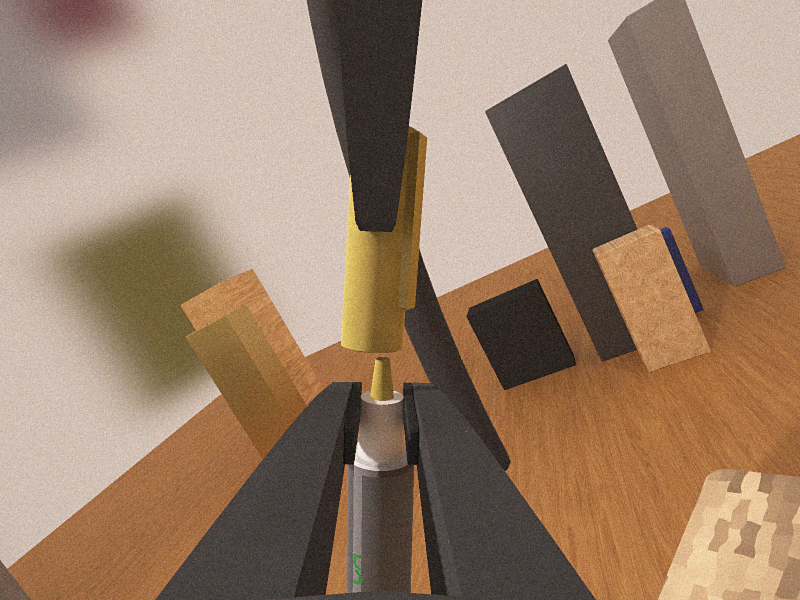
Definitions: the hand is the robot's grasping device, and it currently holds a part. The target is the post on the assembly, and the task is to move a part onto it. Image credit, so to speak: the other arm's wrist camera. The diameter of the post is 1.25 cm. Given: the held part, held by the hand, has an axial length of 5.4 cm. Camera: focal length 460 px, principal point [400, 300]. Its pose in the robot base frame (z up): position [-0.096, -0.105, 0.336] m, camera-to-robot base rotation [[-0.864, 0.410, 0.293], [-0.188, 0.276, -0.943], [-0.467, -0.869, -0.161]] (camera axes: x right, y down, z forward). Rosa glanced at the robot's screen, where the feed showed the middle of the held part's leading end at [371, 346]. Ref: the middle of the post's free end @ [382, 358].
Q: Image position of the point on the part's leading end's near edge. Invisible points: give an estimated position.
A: [371, 353]
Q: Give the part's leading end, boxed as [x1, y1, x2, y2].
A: [340, 339, 402, 353]
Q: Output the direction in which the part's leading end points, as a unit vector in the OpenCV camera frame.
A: [-0.07, 0.99, 0.11]
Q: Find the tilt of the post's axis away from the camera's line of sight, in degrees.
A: 75
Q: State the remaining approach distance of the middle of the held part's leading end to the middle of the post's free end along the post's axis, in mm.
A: 3 mm
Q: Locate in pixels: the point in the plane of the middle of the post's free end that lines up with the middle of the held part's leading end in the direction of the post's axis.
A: [371, 357]
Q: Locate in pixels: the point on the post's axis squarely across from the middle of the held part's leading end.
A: [383, 347]
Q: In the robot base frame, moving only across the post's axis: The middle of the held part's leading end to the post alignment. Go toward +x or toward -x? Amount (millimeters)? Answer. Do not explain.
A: 3 mm -x
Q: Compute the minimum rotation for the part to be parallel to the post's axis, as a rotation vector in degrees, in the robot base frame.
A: [-2, 2, -1]
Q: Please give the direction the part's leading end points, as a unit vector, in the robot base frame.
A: [0.50, 0.18, -0.85]
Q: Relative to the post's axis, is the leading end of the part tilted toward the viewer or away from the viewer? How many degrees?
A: 1° toward
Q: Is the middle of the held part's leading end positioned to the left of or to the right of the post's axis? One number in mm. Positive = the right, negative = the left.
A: -3
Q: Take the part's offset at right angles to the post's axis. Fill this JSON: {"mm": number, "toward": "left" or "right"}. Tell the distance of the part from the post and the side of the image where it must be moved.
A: {"mm": 3, "toward": "right"}
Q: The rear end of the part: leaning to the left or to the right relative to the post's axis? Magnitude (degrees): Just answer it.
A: 3° right
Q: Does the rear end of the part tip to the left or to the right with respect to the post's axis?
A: Right
